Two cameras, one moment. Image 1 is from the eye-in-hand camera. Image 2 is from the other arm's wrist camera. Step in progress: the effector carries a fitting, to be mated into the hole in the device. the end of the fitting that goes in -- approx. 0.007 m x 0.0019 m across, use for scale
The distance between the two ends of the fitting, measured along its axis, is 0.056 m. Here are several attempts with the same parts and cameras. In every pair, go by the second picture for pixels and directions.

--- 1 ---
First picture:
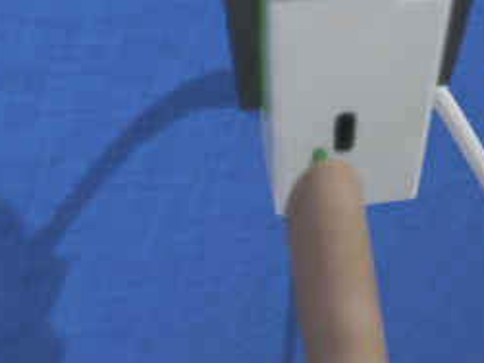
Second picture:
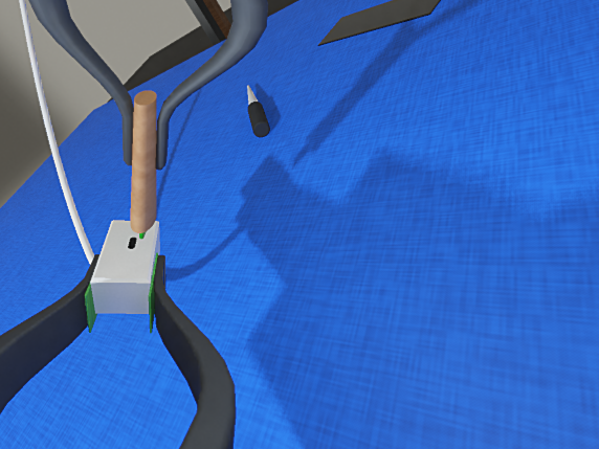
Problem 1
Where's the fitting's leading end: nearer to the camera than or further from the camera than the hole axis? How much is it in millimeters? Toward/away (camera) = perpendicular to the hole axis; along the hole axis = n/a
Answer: further, 2.0 mm
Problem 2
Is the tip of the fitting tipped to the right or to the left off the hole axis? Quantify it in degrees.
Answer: left, 3°
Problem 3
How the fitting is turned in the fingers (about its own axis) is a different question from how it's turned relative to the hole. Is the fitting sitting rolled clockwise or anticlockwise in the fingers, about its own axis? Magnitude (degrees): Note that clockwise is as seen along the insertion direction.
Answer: clockwise, 4°
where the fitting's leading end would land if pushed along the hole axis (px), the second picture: [143, 238]

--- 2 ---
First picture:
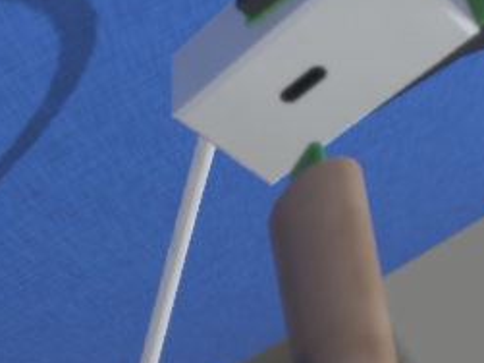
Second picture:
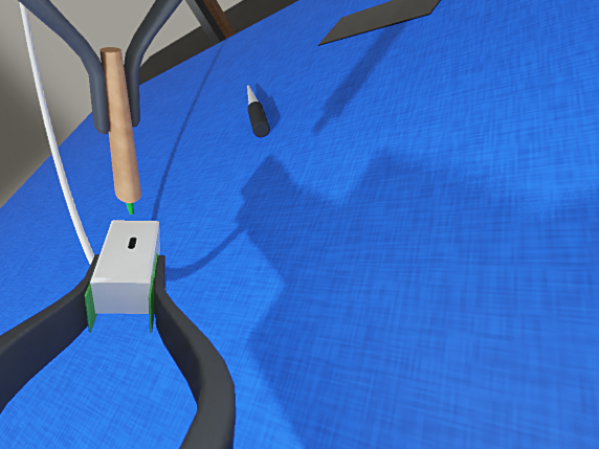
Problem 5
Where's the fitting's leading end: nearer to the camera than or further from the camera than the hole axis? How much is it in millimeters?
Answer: further, 1.5 mm
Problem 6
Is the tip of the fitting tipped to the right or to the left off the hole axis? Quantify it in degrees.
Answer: right, 2°
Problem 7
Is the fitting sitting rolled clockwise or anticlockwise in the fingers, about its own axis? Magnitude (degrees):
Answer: clockwise, 24°
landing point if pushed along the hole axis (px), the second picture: [133, 240]

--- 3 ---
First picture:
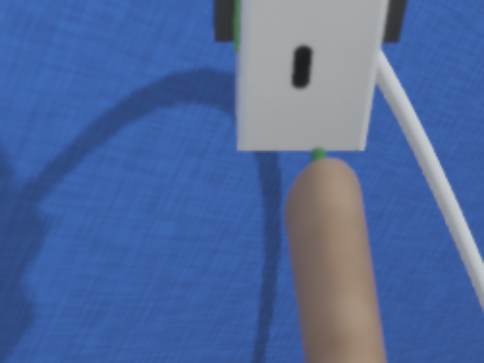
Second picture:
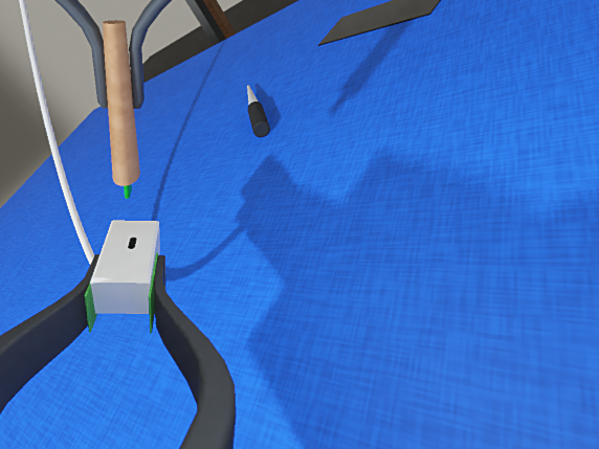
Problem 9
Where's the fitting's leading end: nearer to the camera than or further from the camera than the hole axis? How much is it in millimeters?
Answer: 0.0 mm
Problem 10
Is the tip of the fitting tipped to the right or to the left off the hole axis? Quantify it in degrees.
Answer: 0°
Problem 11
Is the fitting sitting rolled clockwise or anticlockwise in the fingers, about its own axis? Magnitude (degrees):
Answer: 0°
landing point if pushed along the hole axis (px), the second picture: [132, 242]

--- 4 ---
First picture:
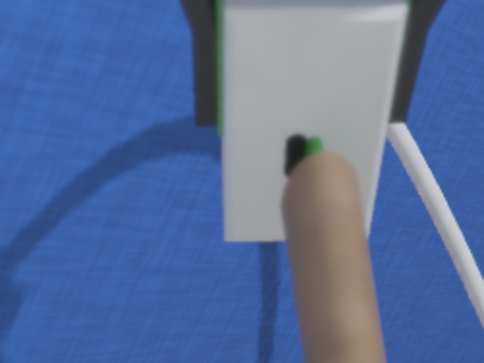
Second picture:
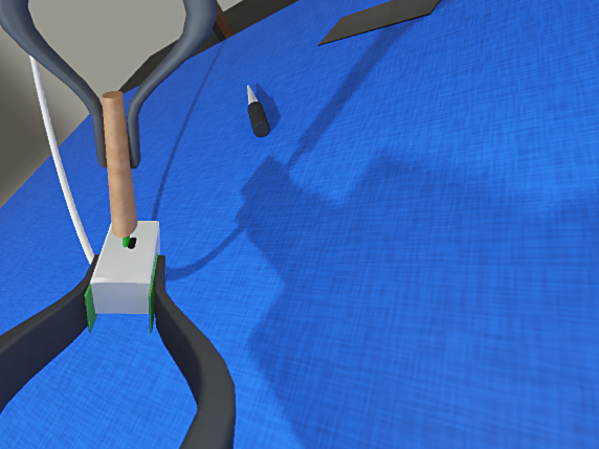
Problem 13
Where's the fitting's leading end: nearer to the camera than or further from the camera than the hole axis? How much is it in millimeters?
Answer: nearer, 0.7 mm
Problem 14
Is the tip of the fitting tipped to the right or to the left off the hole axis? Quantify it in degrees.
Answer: 0°
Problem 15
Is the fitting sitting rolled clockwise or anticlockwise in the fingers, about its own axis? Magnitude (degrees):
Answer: 0°
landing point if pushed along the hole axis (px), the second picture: [126, 244]
